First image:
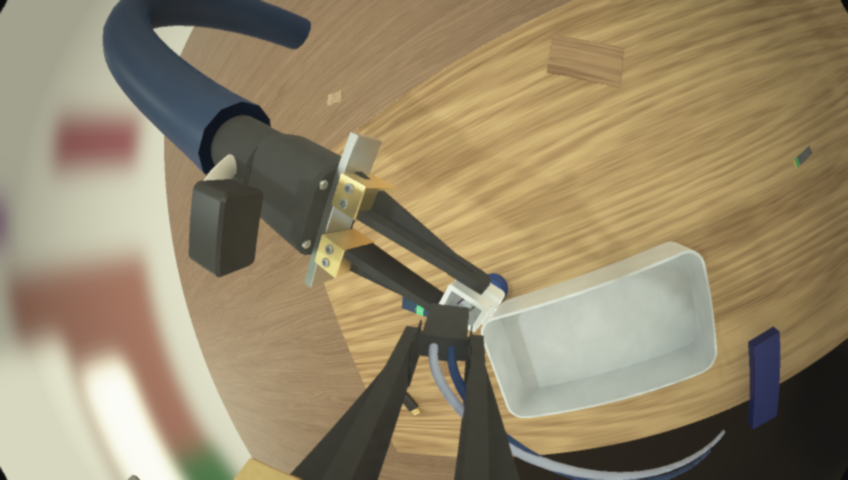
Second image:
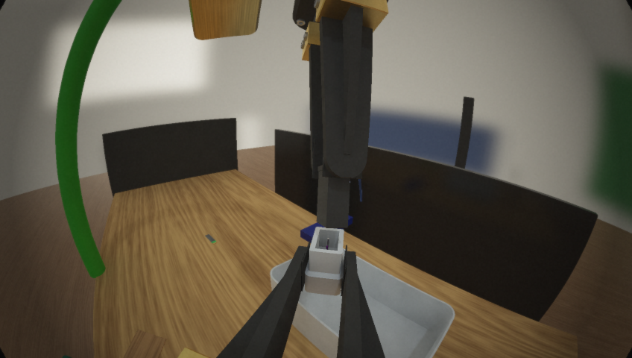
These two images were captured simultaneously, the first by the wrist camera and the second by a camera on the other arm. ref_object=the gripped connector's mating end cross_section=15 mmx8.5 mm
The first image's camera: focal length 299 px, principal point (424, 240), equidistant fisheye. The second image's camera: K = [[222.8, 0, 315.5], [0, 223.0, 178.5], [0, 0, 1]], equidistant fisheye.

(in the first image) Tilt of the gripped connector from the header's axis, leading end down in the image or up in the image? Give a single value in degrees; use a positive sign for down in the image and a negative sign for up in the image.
-7
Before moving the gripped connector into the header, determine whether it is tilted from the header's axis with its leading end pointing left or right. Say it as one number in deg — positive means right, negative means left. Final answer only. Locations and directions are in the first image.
-19
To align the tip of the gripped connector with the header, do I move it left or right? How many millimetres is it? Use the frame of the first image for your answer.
right, 2 mm
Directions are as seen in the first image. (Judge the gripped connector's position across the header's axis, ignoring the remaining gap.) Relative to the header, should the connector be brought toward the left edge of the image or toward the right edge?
It should be brought toward the right edge.
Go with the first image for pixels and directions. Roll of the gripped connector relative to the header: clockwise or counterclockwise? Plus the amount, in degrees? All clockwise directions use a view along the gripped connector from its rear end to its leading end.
counterclockwise, 20 degrees
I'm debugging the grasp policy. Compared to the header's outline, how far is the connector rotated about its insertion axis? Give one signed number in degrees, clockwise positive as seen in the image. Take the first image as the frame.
-20°
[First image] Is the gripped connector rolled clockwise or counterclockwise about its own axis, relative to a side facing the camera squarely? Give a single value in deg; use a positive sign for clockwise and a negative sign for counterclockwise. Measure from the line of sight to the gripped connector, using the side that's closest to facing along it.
-4
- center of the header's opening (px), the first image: (461, 308)
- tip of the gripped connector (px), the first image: (449, 314)
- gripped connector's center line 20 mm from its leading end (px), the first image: (444, 341)
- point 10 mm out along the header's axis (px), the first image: (452, 316)
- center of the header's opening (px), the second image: (328, 239)
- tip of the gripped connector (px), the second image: (331, 225)
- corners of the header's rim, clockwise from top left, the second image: (319, 229), (339, 231), (337, 250), (314, 248)
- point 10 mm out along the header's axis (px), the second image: (329, 218)
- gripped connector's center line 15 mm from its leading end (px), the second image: (332, 187)
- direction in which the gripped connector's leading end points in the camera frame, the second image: [-0.05, 1.00, -0.05]
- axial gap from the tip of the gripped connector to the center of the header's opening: 8 mm
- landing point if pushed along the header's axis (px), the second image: (329, 241)
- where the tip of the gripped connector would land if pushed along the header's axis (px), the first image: (457, 307)
